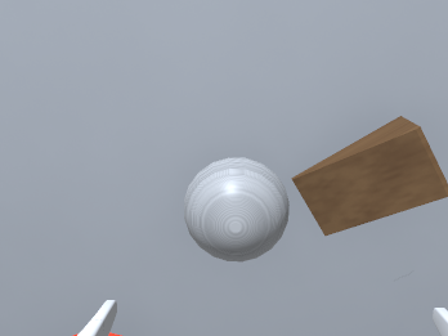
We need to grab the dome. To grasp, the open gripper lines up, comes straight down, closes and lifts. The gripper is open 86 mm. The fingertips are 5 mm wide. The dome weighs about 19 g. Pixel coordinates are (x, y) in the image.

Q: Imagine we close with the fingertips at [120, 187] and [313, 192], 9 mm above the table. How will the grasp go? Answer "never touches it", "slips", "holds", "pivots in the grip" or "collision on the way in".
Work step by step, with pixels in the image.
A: Way in: clear.
The fingers overlap it by 14 mm from their tips.
They meet a corner or a slope.
That's too steep for friction to hold.
Answer: slips
